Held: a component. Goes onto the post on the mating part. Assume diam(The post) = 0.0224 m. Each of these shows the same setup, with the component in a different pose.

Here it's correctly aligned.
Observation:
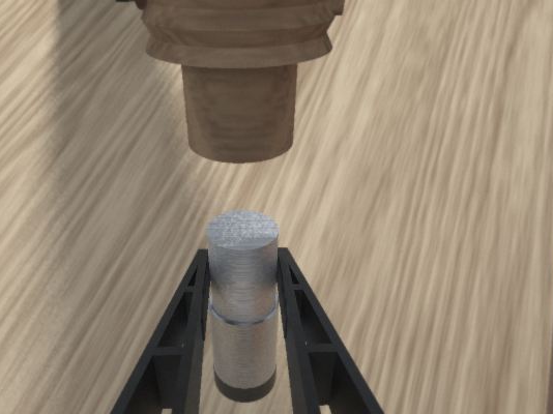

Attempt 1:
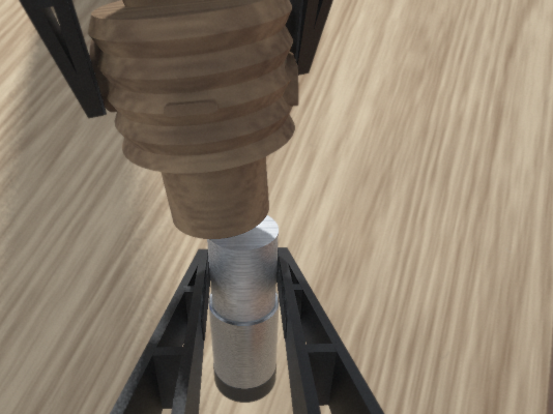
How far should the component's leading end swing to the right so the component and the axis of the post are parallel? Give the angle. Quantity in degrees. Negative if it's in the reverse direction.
-4.9
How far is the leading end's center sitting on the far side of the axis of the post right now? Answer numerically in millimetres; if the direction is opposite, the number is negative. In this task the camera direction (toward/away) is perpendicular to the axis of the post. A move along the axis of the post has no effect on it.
-4.1
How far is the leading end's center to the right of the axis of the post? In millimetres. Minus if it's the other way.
-6.3
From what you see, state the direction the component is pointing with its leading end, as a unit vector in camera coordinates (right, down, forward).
[0.09, 0.78, 0.61]

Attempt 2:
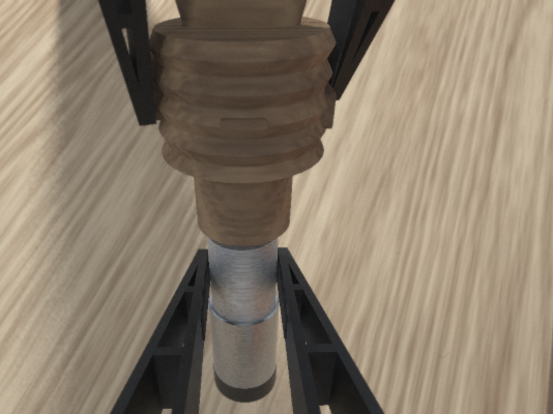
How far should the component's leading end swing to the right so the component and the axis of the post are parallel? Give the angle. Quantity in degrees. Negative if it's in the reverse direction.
0.2
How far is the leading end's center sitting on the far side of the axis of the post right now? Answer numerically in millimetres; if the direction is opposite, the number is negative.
0.1
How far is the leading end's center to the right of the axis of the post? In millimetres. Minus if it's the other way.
0.4
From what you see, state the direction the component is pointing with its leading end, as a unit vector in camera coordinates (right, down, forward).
[0.01, 0.81, 0.59]

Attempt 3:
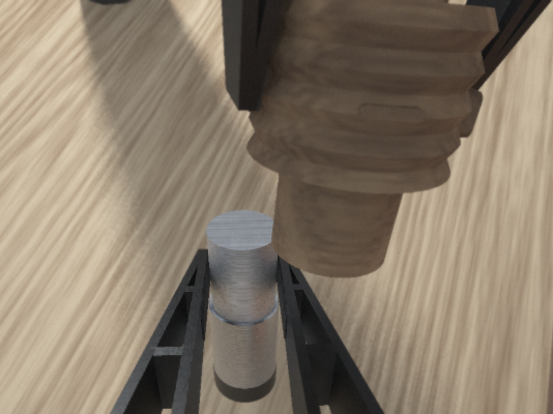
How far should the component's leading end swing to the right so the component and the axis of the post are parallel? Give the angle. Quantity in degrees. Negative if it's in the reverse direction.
4.0
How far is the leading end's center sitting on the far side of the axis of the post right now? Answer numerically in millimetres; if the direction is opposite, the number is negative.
-21.8
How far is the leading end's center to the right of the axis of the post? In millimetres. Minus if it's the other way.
23.6
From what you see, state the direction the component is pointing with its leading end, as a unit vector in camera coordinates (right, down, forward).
[-0.07, 0.86, 0.51]

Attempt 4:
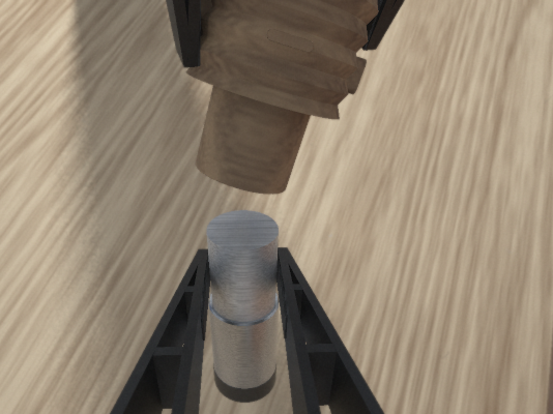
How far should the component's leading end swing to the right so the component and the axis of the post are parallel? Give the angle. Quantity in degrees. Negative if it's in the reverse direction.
16.5
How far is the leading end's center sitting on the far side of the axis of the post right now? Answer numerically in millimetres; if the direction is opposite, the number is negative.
5.7
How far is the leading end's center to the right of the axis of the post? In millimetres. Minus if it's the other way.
-0.1
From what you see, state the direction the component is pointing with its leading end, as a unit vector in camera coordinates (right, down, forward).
[-0.27, 0.87, 0.41]

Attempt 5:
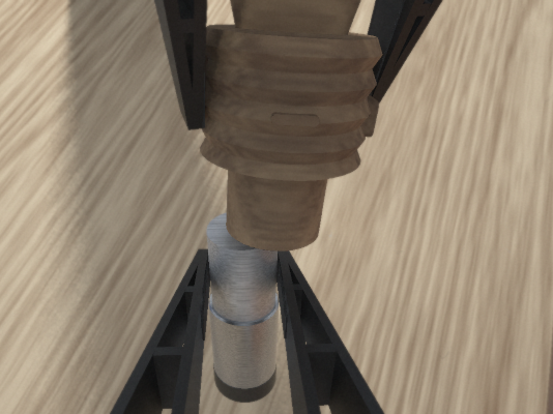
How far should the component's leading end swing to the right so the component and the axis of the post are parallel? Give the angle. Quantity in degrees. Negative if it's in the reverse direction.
3.7
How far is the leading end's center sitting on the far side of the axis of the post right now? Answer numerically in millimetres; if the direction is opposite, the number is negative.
-2.0
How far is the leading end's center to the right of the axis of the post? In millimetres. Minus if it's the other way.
9.1
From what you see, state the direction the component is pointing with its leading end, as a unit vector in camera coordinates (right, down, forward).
[-0.06, 0.86, 0.51]

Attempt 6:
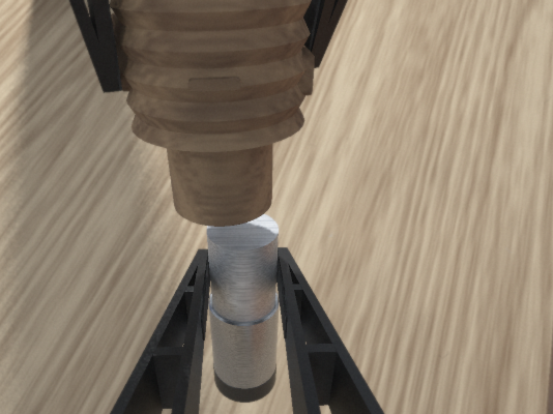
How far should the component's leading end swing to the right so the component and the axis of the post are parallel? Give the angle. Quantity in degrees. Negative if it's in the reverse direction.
-0.5
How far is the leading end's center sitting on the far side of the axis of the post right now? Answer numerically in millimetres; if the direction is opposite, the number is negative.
-2.8
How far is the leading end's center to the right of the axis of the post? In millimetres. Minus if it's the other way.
-5.5
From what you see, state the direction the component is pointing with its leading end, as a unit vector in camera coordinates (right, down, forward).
[0.02, 0.82, 0.57]

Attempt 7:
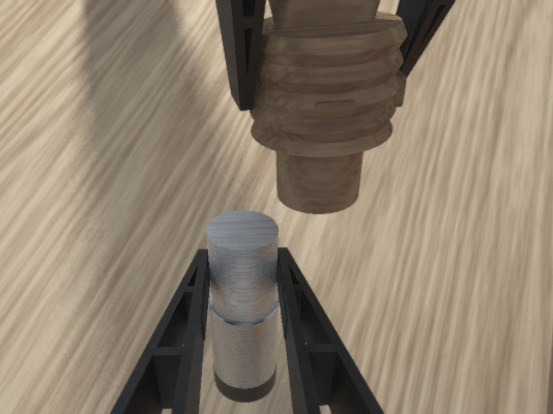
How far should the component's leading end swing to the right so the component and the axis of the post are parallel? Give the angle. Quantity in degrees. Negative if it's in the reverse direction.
-3.0
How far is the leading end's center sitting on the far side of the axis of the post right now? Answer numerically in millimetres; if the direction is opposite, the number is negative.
23.2
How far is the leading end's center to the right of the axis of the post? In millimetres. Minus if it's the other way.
23.9
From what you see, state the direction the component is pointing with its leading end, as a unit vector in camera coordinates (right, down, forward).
[0.06, 0.79, 0.61]
